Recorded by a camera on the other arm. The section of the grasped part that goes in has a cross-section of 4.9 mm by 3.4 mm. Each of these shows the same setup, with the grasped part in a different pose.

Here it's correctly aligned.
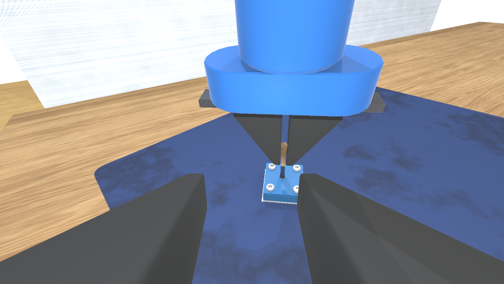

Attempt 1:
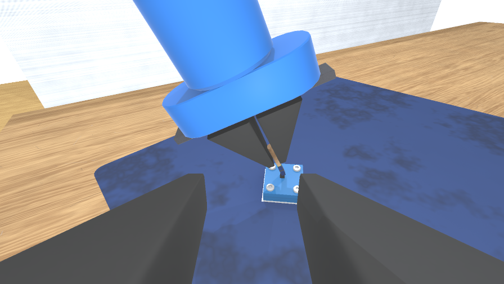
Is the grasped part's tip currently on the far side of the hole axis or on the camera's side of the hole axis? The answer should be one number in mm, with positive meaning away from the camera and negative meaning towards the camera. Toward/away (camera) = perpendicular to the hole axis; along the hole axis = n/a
0.8
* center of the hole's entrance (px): (282, 175)
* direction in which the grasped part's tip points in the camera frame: [0.40, 0.74, 0.55]

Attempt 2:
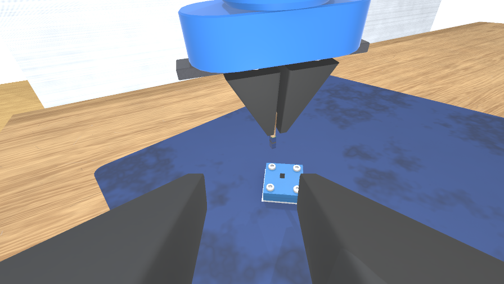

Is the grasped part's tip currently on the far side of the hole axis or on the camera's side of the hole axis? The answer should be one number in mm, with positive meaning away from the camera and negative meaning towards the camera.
3.8
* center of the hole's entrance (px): (282, 175)
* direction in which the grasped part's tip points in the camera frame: [0.05, 0.77, 0.64]

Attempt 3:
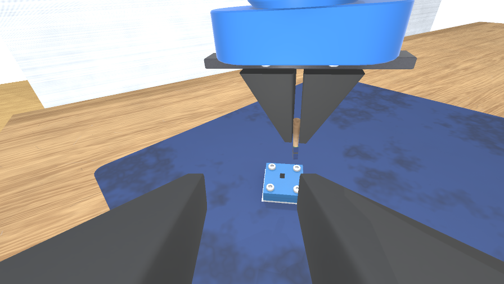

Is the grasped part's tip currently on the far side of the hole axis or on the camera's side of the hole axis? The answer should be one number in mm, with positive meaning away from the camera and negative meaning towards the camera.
-5.1
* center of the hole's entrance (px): (282, 175)
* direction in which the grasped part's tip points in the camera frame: [0.06, 0.83, 0.55]

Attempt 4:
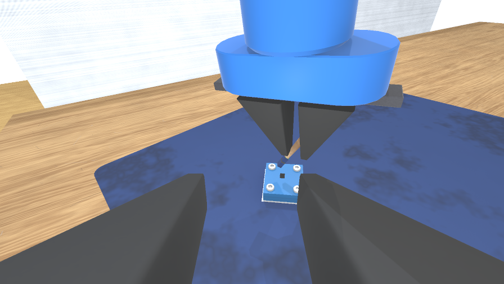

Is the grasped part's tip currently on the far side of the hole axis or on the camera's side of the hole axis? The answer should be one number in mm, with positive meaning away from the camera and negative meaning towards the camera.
0.1
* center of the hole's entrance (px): (282, 175)
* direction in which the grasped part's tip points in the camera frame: [-0.49, 0.68, 0.55]

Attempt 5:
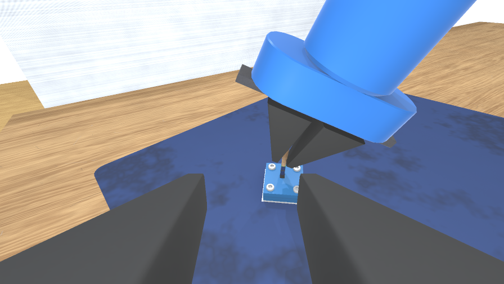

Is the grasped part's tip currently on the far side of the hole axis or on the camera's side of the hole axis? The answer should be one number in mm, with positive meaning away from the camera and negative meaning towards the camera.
2.9
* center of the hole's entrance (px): (282, 175)
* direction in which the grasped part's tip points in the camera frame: [-0.01, 0.73, 0.68]

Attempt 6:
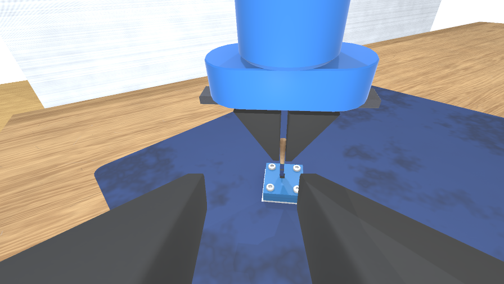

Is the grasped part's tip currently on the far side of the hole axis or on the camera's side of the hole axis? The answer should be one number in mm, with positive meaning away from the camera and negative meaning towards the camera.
-1.2
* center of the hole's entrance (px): (282, 175)
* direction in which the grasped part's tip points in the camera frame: [0.02, 0.92, 0.39]

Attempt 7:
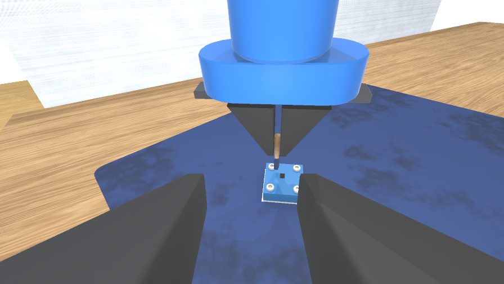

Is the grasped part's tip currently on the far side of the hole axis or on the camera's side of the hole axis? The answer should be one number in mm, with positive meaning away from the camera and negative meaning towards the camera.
4.3
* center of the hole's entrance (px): (282, 175)
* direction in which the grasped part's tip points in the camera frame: [0.03, 0.87, 0.49]
